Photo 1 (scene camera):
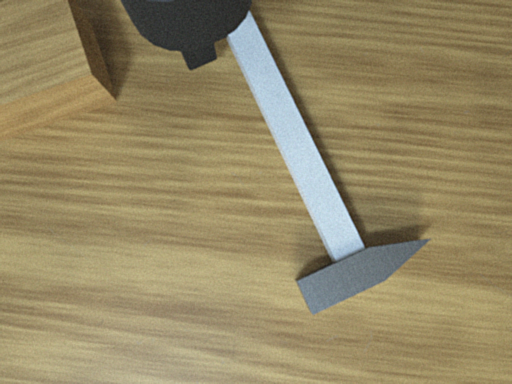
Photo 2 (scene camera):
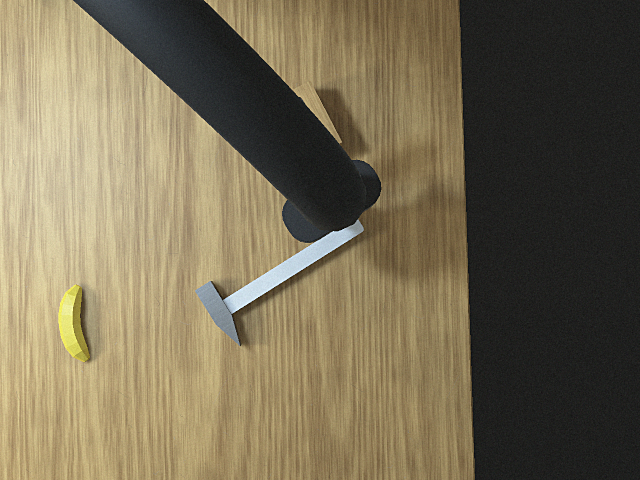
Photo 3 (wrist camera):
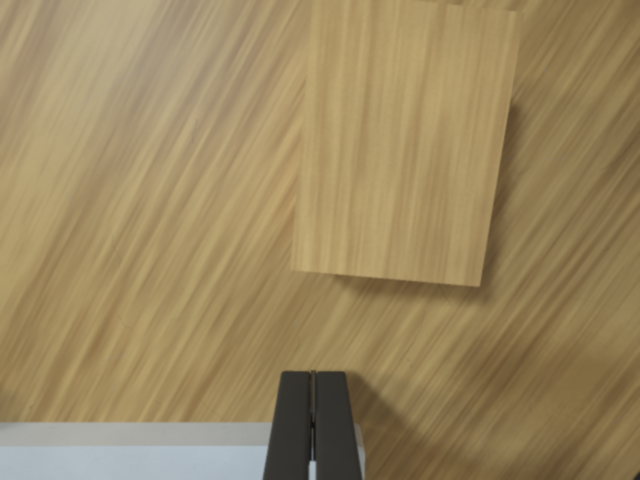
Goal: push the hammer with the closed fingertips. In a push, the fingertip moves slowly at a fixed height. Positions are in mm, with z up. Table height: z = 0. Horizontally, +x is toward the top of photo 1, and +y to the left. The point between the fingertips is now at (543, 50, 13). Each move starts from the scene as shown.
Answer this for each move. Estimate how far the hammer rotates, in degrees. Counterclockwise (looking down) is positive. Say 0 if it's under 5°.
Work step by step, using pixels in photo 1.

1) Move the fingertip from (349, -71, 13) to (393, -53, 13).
Center of mass: (343, 253)
Path: (378, 334) to (347, 264)
Looking along the push, its line passes 1 mm left of the center of mass.
That leaves almost no lever to turn it.
Answer: 0

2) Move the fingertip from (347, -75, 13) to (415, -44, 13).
Center of mass: (343, 253)
Path: (384, 336) to (334, 230)
The line of the push goes through the center of mass.
That leaves almost no lever to turn it.
Answer: 0

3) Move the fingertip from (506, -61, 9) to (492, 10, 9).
Center of mass: (343, 253)
Path: (354, 98) to (251, 118)
Looking along the push, its line passes 102 mm right of the center of mass.
Pushing on the right turns it counterclockwise.
Answer: 21

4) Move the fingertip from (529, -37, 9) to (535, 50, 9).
Center of mass: (343, 253)
Path: (318, 67) to (195, 60)
Looking along the push, its line passes 128 mm right of the center of mass.
Pushing on the right turns it counterclockwise.
Answer: 20

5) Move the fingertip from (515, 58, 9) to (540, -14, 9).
Center of mass: (343, 253)
Path: (183, 87) to (285, 53)
Looking along the push, its line passes 144 mm left of the center of mass.
Pushing on the left turns it clockwise.
Answer: -17

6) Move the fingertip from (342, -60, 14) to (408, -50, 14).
Center of mass: (343, 253)
Path: (361, 344) to (343, 241)
Looking along the push, its line passes 1 mm right of the center of mass.
That leaves almost no lever to turn it.
Answer: 0

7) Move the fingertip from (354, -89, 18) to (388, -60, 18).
Center of mass: (343, 253)
Path: (409, 326) to (360, 271)
The line of the push goes through the center of mass.
That leaves almost no lever to turn it.
Answer: 0
